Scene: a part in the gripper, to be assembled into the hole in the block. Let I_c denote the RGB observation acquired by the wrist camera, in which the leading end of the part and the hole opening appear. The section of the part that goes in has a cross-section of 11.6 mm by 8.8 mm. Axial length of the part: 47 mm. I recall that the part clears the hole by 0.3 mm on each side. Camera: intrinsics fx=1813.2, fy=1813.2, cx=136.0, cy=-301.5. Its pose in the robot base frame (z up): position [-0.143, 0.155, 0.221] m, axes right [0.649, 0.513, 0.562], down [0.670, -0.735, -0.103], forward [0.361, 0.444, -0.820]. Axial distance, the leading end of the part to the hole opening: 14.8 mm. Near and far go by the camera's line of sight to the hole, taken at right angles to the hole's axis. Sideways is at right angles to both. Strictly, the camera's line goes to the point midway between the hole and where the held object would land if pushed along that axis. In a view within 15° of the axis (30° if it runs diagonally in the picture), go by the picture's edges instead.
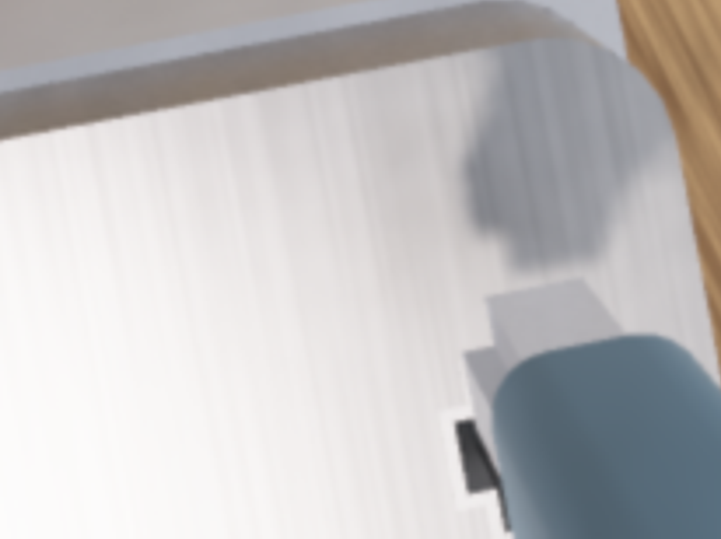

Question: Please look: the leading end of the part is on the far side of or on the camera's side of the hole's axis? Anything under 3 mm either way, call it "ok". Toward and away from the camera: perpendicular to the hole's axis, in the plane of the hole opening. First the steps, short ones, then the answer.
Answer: Leading end at (549, 371), hole at (536, 443)
Gap along the axis ≈ 14.8 mm
Pushed straight in, it lands at (501, 297)
Its miss has a component of 143.1 px towards the camera
Scale that way ≈ 13.39 px/mm
Offset = 143.1 / 13.39 = 10.7 mm
Answer: camera's side

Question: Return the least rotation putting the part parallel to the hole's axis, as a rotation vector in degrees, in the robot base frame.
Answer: [0, 0, 0]

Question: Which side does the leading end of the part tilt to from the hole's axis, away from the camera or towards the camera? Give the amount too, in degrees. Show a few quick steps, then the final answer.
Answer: If it were straight, the part would be seen about 24° from end-on
It's seen about 24° from end-on
Its tail end leans 24 - 24 = 0°
Answer: 0 degrees

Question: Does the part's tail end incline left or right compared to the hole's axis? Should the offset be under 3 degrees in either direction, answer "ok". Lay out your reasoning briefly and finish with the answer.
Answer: Leading end at (549, 371)
20 mm back along its center line: (635, 509)
If it were straight, that would be at (636, 506)
The difference has a component of 2.7 px left
At about 18.11 px/mm, that's 2.7 / 18.11 = 0.1 mm
Its tail end leans asin(0.1 / 20) = 0° that way
Answer: ok

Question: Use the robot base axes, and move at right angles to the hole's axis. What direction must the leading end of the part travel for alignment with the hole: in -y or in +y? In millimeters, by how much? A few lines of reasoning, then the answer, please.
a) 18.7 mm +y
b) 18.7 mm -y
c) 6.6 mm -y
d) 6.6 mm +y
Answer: Move right ≈ -3.4 mm, along [0.21, 0.82, 0.53]
Move away from the camera ≈ 10.7 mm, along [0.91, -0.36, 0.20]
y: -3.4 × 0.82 + 10.7 × -0.36 = -6.6 mm
Answer: c

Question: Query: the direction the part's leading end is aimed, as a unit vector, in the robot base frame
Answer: [0.35, 0.45, -0.82]

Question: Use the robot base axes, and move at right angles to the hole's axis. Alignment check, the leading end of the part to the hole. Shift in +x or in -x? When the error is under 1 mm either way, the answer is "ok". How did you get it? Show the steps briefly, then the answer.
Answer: Move right ≈ -3.4 mm, along [0.21, 0.82, 0.53]
Move away from the camera ≈ 10.7 mm, along [0.91, -0.36, 0.20]
x: -3.4 × 0.21 + 10.7 × 0.91 = 9.0 mm
Answer: +x

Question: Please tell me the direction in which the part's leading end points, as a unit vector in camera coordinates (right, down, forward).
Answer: [-0.01, -0.01, 1.00]

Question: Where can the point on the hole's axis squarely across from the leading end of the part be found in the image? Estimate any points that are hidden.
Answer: (588, 535)

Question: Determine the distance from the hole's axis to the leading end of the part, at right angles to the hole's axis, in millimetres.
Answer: 11.2 mm
